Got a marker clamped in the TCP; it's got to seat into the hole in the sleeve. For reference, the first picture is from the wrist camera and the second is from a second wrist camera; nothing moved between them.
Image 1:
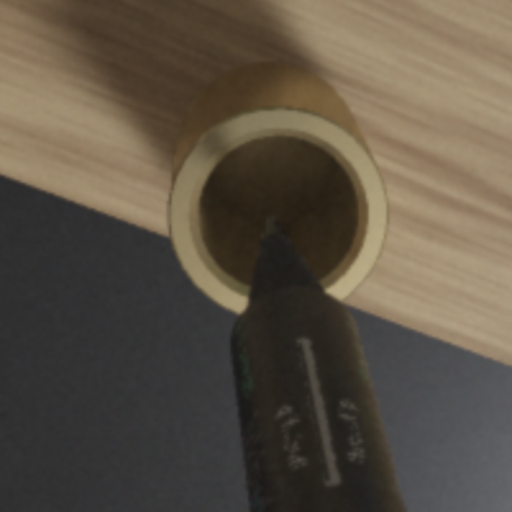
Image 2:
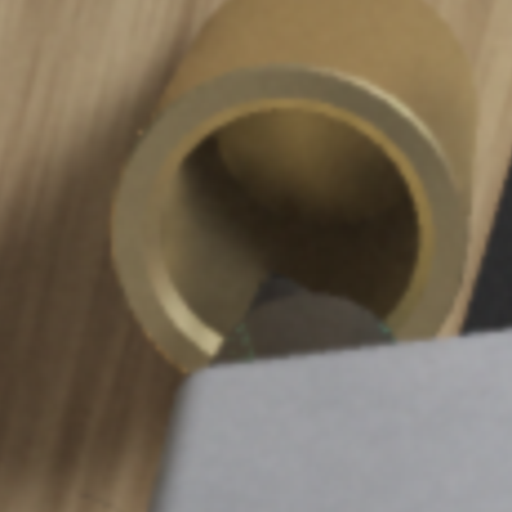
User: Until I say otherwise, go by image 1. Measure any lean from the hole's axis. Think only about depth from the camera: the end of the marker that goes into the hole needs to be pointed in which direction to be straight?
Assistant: Away from the camera

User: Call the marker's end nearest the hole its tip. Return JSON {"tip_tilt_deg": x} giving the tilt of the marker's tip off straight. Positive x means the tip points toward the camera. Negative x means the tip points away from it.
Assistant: {"tip_tilt_deg": 12}

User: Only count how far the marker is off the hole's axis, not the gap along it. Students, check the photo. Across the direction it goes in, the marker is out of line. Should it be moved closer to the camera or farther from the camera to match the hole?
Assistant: Farther

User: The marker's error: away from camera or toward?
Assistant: Toward the camera.

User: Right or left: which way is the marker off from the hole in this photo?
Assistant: It's off to the left.

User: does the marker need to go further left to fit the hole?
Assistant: no

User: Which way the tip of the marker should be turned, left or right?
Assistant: It should be turned to the right.
